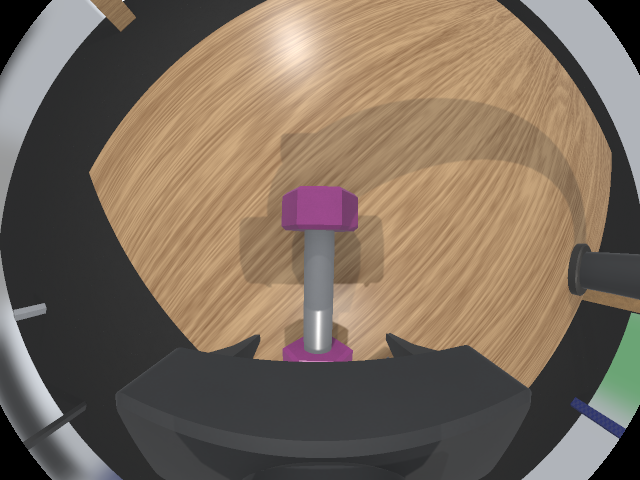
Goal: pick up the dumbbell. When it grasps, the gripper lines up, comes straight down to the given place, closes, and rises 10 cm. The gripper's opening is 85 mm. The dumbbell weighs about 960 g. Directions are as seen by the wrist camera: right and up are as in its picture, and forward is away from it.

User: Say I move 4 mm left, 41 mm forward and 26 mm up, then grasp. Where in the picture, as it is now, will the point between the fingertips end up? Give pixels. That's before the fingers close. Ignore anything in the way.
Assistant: [317, 289]

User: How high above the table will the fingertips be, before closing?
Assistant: 25 mm

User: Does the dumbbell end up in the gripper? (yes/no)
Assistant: yes

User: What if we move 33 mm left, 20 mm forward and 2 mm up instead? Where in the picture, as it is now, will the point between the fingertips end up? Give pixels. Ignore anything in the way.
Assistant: [279, 324]

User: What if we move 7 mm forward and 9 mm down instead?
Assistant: [322, 346]

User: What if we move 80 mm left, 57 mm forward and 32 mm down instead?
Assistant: [240, 339]

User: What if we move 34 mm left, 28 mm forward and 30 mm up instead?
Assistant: [278, 286]

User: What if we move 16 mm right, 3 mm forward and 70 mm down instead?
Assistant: [342, 410]

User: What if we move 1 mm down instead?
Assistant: [323, 341]

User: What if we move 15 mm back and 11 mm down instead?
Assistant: [323, 364]

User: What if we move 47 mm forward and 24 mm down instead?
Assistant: [322, 340]
